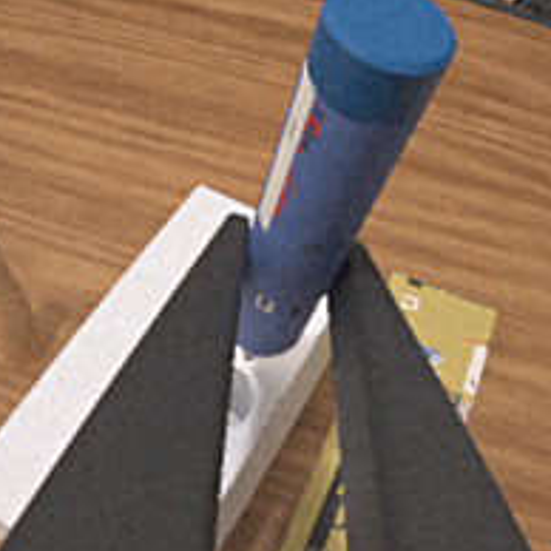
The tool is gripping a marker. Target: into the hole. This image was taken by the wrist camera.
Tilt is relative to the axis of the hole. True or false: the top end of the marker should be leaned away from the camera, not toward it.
True
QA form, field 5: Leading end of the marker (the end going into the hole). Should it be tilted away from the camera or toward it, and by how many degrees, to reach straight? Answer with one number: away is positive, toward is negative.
-7°
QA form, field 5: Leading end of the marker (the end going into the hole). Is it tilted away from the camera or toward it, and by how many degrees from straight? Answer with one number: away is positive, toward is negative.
7°
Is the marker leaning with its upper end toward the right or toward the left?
Its upper end is leaning toward the right.
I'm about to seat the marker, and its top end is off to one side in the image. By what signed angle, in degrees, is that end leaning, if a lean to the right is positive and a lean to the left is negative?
6°
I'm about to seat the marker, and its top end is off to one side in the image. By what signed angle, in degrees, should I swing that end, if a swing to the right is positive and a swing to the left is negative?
-6°
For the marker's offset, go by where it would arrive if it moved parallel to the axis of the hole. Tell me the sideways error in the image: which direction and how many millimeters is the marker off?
Right, 7.8 mm
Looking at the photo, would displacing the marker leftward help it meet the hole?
Yes
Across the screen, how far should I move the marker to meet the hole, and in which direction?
7.8 mm to the left
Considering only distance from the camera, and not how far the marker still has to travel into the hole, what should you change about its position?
Move it closer to the camera
